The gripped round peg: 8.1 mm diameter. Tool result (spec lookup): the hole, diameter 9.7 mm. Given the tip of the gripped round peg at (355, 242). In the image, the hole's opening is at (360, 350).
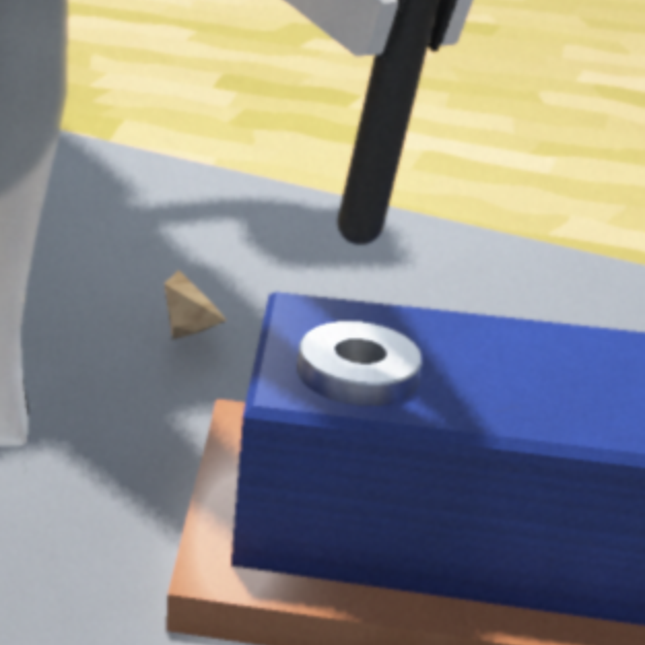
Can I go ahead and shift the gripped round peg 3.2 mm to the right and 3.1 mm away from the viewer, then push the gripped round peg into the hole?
No. Tilt the gripped round peg's back end 6° to the left and 4° toward the viewer, pivoting on its tip. Then make that move, and push it straight in.
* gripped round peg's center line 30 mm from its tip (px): (395, 74)
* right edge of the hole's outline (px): (387, 354)
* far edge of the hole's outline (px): (362, 338)
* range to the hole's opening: 24.6 cm
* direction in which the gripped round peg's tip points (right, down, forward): [-0.13, 0.88, 0.45]
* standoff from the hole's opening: 23.0 mm
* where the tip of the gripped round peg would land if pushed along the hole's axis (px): (341, 356)
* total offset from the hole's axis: 4.4 mm
